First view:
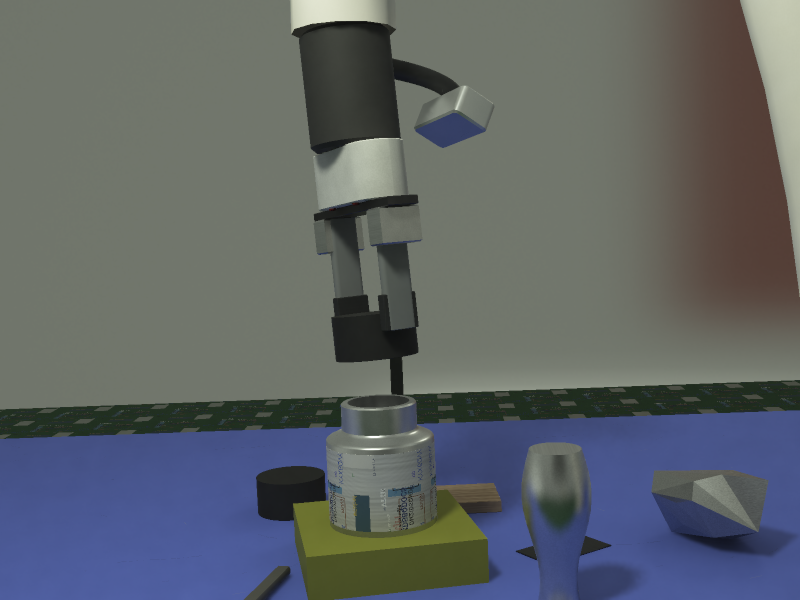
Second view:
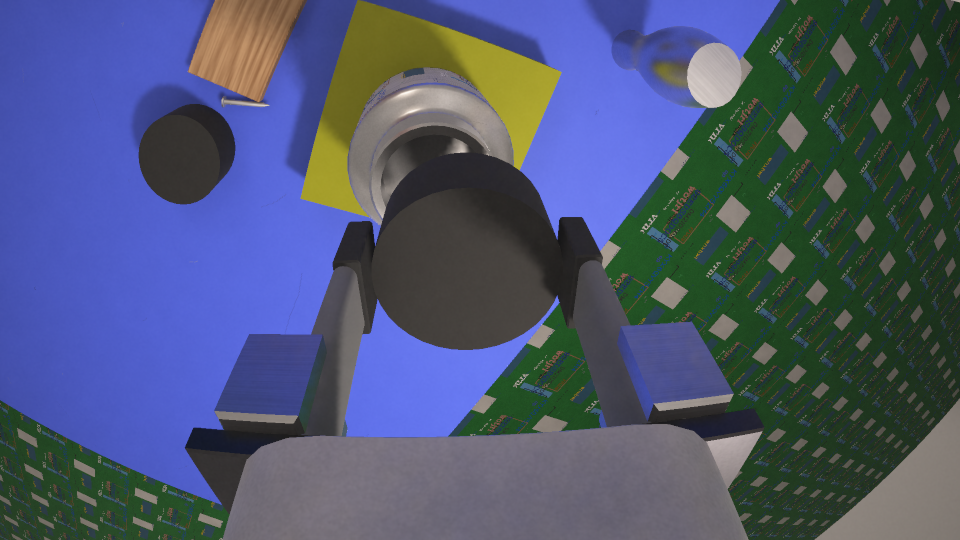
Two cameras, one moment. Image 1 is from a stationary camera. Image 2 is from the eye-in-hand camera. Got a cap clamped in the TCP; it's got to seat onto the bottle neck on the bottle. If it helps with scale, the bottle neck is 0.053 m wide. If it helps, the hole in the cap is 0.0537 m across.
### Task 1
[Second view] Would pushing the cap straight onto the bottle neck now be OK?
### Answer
Not yet. Tilt the cap's rear end 5 degrees to the right, pivoting on its leading end. Shift the cap 8.1 mm to the left and 5.6 mm toward the viewer. Then guide it straight on.
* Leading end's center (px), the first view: (377, 356)
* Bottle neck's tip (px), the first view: (378, 401)
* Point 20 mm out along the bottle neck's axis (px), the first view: (377, 373)
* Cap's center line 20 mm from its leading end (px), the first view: (374, 327)
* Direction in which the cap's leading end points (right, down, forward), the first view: [0.11, 0.99, 0.03]
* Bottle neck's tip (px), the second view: (434, 186)
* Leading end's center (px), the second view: (465, 230)
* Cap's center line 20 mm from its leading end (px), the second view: (466, 259)
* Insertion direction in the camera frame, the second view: [-0.14, -0.50, 0.85]
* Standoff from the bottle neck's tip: 33.0 mm
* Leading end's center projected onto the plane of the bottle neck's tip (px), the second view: (456, 194)
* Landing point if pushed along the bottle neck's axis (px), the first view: (379, 404)
